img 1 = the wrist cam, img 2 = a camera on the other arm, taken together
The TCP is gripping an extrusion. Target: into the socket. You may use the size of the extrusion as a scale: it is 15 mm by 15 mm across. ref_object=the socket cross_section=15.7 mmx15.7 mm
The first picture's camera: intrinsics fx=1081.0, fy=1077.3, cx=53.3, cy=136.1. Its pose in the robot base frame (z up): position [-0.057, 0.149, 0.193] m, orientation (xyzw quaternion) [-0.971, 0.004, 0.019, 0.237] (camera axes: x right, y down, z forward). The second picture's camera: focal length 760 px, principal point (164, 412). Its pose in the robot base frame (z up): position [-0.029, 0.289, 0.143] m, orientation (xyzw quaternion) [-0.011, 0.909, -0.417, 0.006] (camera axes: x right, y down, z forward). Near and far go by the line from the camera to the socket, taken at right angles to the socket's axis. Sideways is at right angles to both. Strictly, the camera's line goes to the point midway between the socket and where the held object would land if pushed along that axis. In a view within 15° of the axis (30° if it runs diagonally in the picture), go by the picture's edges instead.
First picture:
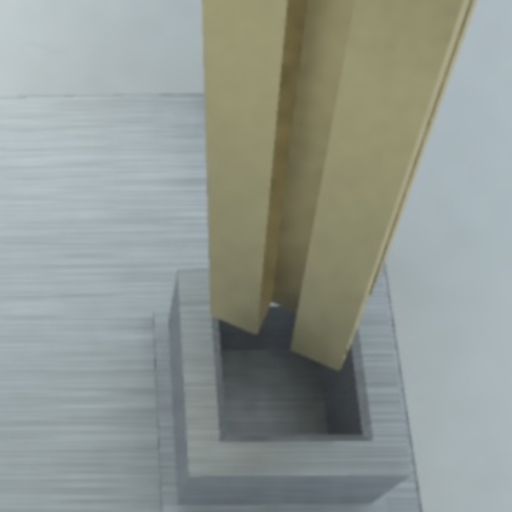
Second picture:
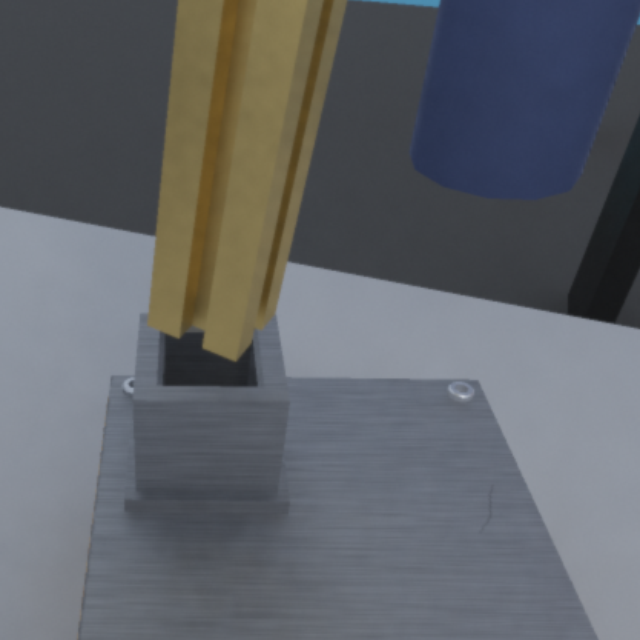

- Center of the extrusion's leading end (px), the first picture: (299, 283)
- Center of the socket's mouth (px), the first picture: (289, 366)
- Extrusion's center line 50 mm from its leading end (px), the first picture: (342, 37)
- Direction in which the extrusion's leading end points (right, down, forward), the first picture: [0.13, 0.47, 0.87]
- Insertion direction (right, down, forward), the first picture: [0.04, 0.46, 0.89]
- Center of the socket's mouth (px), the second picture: (209, 354)
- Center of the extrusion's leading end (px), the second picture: (212, 319)
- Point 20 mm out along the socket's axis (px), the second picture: (214, 249)
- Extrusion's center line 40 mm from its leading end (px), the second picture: (257, 46)
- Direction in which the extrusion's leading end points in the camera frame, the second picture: [-0.09, 0.74, 0.67]
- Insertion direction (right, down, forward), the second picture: [0.00, 0.76, 0.65]
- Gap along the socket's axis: 1.1 cm
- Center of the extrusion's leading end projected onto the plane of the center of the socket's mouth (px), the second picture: (210, 377)
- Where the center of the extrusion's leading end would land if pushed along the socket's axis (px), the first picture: (284, 315)
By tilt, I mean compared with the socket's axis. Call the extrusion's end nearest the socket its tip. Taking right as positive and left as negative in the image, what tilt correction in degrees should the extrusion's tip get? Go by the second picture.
5.6°
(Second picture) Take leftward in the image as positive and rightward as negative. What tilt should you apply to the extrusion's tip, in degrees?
-5.6°
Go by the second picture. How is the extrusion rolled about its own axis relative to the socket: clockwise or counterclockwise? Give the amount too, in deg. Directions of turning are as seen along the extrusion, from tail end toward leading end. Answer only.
Clockwise, 27.5 deg
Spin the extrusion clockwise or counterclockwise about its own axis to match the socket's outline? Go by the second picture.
Counterclockwise
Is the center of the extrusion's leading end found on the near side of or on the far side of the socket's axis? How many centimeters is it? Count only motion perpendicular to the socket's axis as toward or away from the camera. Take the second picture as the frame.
Near side, 0.6 cm
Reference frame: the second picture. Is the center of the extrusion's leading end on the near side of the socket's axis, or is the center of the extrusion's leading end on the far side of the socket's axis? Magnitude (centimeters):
Near side, 0.6 cm
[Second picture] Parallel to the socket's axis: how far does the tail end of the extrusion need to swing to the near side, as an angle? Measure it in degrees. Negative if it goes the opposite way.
-0.9
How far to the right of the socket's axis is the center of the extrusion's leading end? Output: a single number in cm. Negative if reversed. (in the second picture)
0.0
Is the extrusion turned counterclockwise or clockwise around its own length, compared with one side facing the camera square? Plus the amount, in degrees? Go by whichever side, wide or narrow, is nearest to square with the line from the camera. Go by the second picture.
Clockwise, 20.9 deg
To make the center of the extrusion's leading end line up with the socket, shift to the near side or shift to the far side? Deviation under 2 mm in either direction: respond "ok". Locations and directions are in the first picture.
Near side
